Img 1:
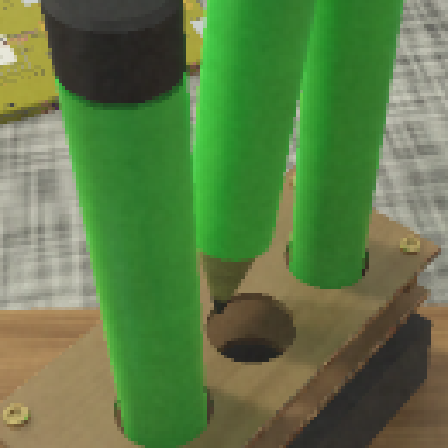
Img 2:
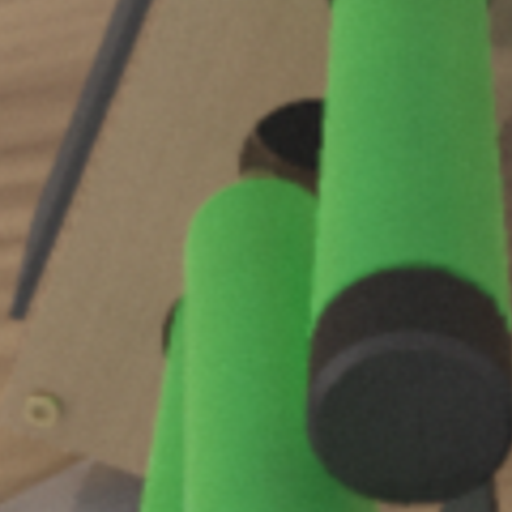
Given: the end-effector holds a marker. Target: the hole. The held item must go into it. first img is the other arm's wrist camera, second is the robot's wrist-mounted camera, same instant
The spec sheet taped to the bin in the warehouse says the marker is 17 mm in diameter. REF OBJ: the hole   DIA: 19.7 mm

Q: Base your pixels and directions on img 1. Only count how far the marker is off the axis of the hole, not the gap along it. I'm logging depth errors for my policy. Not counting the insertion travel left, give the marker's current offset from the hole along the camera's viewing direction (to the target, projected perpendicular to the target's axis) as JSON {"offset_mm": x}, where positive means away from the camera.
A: {"offset_mm": 3}
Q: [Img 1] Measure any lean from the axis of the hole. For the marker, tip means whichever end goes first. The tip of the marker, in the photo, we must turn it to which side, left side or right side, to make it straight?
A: right
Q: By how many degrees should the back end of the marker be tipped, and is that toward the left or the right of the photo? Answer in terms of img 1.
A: 6.6°, toward the left.
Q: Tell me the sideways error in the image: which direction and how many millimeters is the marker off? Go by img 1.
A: Left, 7 mm
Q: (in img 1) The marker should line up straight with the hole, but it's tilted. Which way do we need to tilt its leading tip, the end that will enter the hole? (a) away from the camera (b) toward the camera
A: a
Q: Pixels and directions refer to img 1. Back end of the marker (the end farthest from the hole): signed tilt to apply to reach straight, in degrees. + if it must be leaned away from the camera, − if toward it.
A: -3.4°
